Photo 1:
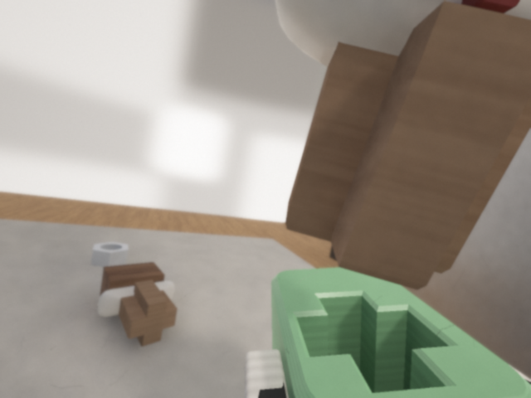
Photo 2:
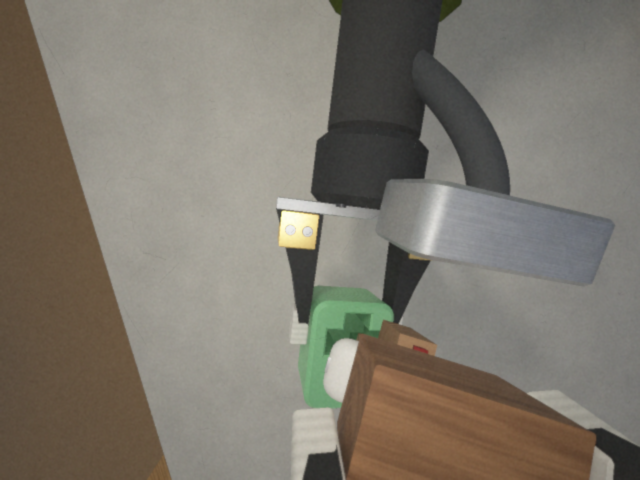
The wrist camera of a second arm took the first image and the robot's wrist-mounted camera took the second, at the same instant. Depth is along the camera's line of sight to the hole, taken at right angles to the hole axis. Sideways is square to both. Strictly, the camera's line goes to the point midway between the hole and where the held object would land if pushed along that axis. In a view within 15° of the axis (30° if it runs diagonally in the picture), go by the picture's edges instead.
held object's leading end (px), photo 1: [354, 237]
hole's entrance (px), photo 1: [365, 326]
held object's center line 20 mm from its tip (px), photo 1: [395, 136]
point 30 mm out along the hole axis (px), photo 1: [369, 201]
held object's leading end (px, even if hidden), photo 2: [387, 356]
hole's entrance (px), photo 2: [355, 343]
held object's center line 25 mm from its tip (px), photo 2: [401, 377]
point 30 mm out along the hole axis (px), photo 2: [378, 378]
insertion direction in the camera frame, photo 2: [-0.18, -0.10, 0.98]
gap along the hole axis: 23.6 mm
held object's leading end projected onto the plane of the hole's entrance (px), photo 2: [368, 332]
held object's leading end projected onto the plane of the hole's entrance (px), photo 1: [352, 346]
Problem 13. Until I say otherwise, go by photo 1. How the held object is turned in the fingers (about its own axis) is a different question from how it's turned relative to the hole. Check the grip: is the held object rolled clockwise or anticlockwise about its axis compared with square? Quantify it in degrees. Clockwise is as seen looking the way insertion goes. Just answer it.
18.8° clockwise
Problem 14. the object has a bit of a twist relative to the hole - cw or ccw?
cw
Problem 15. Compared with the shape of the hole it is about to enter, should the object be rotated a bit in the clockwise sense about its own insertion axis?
No
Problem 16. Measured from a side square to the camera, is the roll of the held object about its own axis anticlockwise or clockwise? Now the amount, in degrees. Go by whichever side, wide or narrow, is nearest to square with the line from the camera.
20.4° anticlockwise
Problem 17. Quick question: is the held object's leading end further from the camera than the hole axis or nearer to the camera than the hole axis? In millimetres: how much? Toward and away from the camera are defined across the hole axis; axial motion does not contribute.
7.9 mm nearer
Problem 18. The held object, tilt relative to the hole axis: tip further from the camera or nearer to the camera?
further
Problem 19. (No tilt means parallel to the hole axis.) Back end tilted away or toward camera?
toward
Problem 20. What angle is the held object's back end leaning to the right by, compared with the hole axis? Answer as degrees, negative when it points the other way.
18.3
